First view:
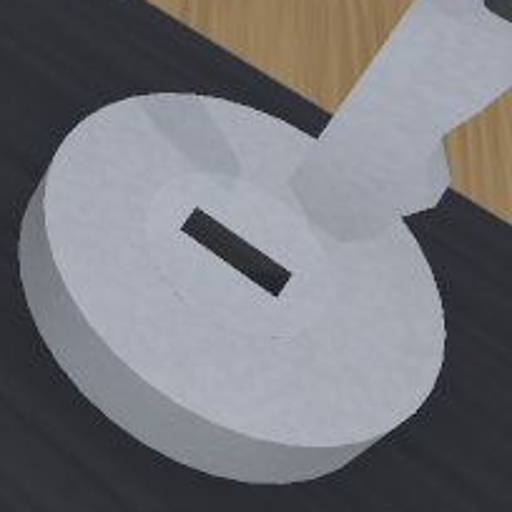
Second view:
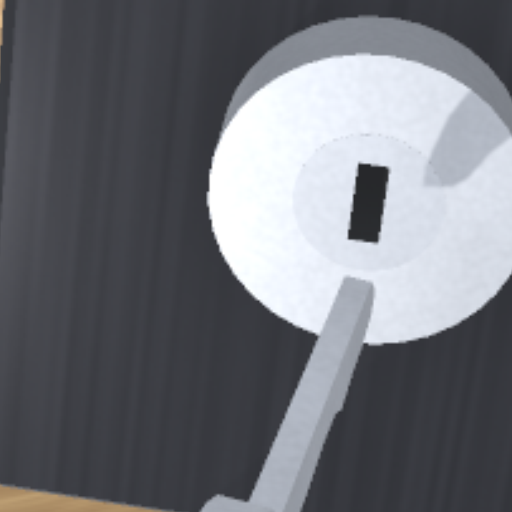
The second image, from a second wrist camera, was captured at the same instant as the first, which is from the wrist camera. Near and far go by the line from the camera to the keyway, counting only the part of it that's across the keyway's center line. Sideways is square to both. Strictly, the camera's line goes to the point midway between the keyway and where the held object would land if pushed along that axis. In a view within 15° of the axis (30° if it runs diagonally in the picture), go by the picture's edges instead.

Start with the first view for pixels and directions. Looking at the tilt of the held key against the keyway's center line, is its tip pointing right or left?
right

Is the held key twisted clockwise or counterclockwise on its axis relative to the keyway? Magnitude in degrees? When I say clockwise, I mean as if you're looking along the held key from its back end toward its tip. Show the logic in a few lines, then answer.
Across its tip, its midline runs from (318, 211) to (349, 231)
Matched to the keyway, that would run from (318, 211) to (349, 231)
So it's rolled about 0°
Answer: 0 degrees

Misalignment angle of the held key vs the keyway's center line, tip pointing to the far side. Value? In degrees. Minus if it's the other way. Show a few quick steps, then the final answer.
If it were straight, the held key would be seen about 38° from end-on
It's seen about 30° from end-on
Its back end leans 38 - 30 = 8° to the near side, so its tip points to the far side
Answer: 8
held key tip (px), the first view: (333, 221)
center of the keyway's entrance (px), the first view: (235, 251)
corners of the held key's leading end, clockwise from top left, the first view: (325, 200), (356, 220), (341, 242), (310, 222)
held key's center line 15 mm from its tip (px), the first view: (414, 122)
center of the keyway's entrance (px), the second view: (368, 203)
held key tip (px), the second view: (360, 298)
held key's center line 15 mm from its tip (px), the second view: (318, 405)
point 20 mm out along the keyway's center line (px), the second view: (355, 344)
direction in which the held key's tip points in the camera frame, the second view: [0.22, -0.22, 0.95]
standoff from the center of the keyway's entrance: 9.2 mm
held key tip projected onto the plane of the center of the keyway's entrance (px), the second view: (366, 236)
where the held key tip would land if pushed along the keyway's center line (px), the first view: (279, 279)

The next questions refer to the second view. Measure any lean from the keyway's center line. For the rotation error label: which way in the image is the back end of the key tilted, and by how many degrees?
Left, 8°

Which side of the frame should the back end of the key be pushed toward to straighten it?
Right
